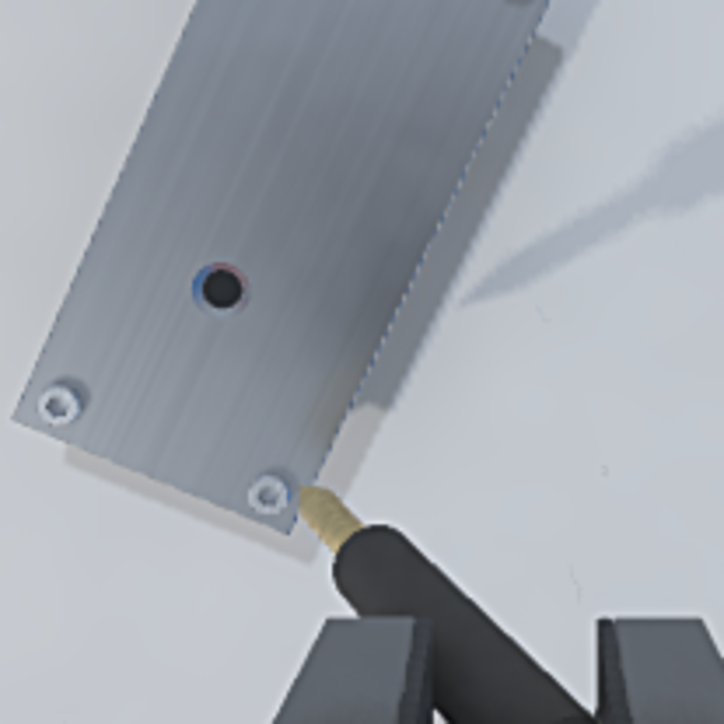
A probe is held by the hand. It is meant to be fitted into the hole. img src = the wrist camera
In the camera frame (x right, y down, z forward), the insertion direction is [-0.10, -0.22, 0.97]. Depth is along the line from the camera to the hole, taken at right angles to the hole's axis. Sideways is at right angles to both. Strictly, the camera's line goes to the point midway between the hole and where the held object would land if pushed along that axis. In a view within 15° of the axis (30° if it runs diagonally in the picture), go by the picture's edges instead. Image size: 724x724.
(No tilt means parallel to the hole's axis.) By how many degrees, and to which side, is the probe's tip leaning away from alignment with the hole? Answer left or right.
18.8 degrees, left

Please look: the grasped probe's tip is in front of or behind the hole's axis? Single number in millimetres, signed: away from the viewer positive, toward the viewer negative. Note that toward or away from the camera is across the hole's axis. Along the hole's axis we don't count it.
21.3

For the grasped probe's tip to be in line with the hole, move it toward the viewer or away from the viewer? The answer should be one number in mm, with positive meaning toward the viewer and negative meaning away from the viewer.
21.3

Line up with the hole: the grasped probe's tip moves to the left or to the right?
Left

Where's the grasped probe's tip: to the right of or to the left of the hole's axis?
Right

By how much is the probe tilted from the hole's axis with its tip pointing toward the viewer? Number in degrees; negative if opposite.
-8.2

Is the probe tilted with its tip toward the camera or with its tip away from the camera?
It's tilted 8.2° with its tip away from the camera.
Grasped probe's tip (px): [301, 487]
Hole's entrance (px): [221, 291]
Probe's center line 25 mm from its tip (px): [359, 549]
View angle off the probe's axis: 25.2°
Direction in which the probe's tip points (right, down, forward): [-0.44, -0.19, 0.88]
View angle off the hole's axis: 13.8°

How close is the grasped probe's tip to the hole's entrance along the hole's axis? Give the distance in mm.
Unclear from nearly end-on: probably 5 to 24 mm. A look from the side would help.
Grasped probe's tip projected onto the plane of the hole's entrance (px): [305, 466]
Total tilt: 20.5°
